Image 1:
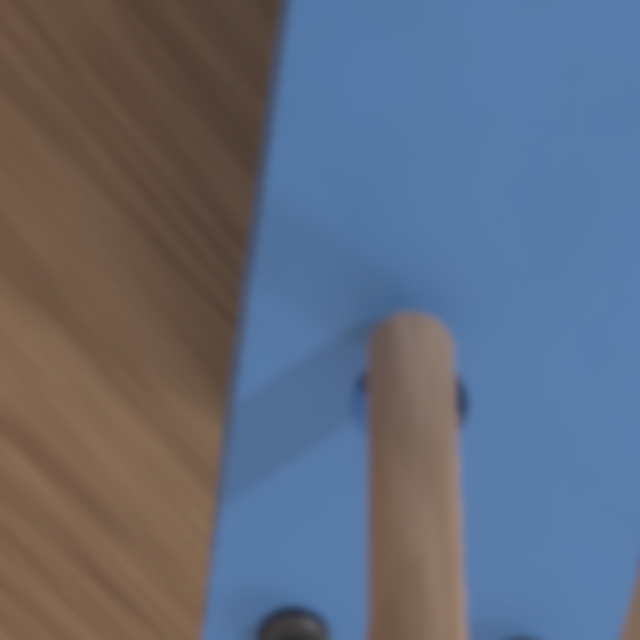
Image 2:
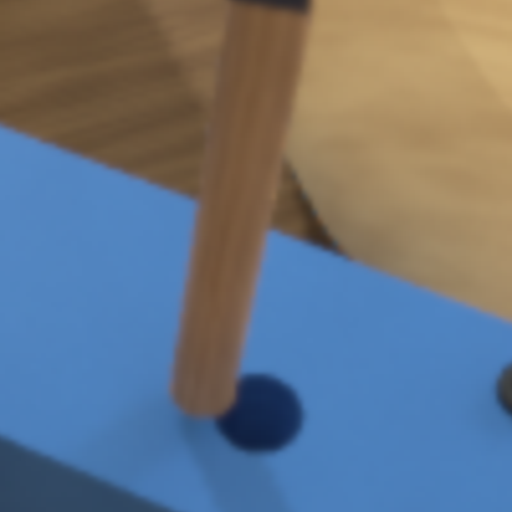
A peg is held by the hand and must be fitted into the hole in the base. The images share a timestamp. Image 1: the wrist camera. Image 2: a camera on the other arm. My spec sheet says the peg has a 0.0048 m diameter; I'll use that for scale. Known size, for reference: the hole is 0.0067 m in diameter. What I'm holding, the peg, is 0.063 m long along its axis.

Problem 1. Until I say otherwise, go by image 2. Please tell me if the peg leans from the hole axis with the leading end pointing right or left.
left

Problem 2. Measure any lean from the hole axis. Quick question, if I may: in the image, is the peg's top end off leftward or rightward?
It is off 2° rightward.

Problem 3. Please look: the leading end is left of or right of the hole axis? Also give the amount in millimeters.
left, 4.3 mm

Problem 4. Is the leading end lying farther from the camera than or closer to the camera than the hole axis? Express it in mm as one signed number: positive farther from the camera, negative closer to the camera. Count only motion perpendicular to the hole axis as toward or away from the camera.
0.5

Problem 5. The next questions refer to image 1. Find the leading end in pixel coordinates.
(410,347)

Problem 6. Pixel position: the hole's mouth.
(409,404)

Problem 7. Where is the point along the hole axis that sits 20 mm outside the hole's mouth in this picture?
(409,613)

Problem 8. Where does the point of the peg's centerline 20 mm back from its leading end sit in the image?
(414,566)

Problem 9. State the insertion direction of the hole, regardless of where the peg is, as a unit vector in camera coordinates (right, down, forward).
[-0.02, -0.68, 0.73]

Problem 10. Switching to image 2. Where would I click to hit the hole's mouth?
(258,413)

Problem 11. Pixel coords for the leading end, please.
(201,391)

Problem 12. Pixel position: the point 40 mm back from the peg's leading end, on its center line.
(263,48)

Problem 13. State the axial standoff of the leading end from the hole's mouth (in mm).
1.1 mm

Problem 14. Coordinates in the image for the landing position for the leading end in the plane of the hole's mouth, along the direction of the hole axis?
(200,398)

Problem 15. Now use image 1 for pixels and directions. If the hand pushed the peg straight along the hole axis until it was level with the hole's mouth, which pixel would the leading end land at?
(410,336)
